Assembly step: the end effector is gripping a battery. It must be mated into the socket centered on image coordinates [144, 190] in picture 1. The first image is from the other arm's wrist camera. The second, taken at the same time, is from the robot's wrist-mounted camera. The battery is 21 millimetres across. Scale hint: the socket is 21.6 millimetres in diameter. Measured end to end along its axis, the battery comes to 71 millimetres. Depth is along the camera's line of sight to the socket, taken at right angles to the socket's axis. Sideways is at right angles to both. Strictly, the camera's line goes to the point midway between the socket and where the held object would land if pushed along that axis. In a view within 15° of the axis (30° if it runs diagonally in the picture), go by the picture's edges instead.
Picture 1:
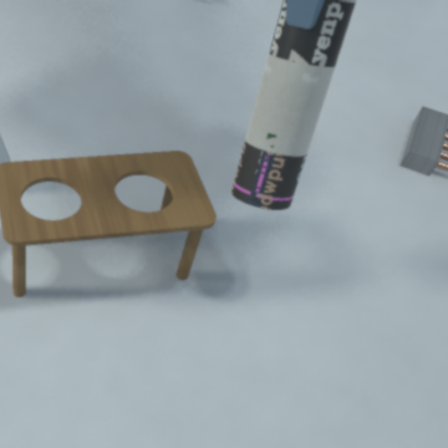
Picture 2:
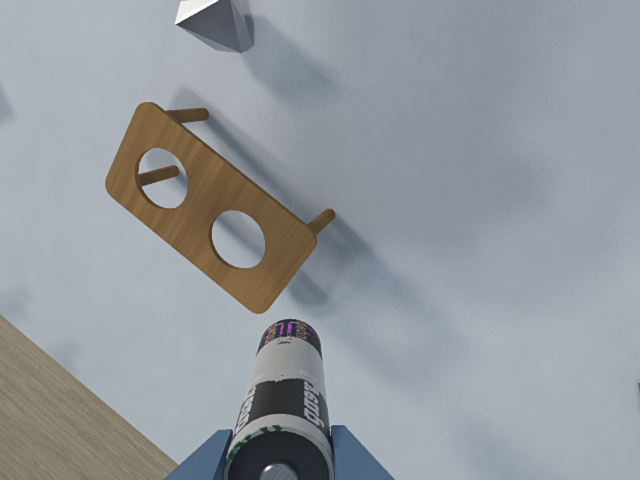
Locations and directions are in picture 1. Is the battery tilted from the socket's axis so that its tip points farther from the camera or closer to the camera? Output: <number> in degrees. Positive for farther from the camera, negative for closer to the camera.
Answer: -23
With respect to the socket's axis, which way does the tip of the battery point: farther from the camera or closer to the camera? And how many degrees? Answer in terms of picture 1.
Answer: Closer, 23°
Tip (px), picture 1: (260, 199)
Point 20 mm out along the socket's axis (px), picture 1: (153, 147)
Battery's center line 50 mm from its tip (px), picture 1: (304, 50)
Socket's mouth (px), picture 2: (236, 241)
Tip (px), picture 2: (290, 348)
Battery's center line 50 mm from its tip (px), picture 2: (283, 423)
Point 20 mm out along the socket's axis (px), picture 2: (204, 261)
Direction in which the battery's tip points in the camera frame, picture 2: [-0.03, -0.12, 0.99]
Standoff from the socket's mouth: 6.6 mm
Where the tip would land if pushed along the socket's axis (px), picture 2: (297, 338)
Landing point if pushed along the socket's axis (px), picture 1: (255, 212)
